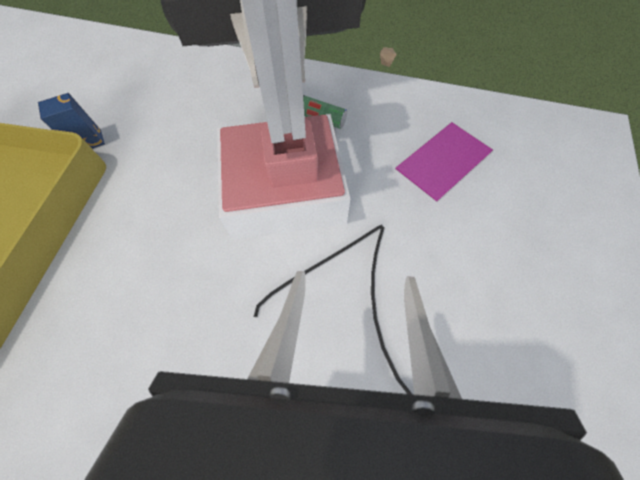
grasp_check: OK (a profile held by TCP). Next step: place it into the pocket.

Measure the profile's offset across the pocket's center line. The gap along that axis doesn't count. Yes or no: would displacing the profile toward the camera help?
No
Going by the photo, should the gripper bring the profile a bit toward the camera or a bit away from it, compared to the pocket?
A bit away from the camera, 5.9 mm.
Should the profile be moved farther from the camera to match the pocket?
Yes
